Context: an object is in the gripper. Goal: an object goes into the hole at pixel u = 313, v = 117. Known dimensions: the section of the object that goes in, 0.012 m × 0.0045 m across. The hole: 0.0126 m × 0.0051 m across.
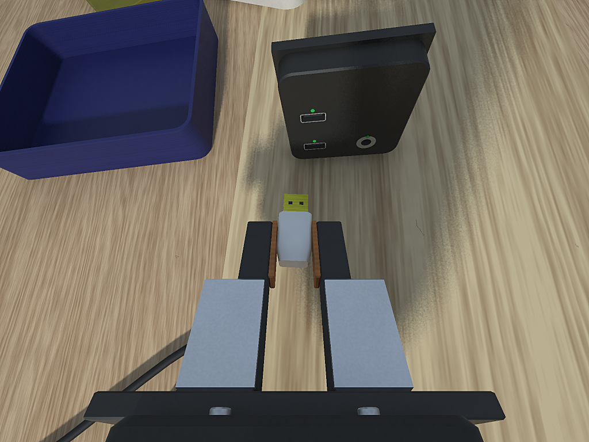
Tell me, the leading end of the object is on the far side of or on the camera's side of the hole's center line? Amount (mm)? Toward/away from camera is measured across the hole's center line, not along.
far side, 8 mm
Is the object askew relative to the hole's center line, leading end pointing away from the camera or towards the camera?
away
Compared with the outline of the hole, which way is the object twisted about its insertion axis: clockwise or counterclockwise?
It's twisted clockwise.
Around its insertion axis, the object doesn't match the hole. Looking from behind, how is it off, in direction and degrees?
Clockwise by 6°
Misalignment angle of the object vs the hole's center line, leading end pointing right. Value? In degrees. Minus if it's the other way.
2
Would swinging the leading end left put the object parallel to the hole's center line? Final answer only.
yes
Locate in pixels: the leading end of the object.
[296, 196]
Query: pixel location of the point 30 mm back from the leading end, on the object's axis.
[293, 250]
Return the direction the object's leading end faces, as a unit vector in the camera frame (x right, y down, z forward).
[0.04, -0.85, 0.52]
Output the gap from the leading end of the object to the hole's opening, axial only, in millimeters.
42 mm
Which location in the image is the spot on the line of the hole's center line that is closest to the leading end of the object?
[315, 188]
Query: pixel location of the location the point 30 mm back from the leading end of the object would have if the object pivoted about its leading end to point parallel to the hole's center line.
[296, 255]
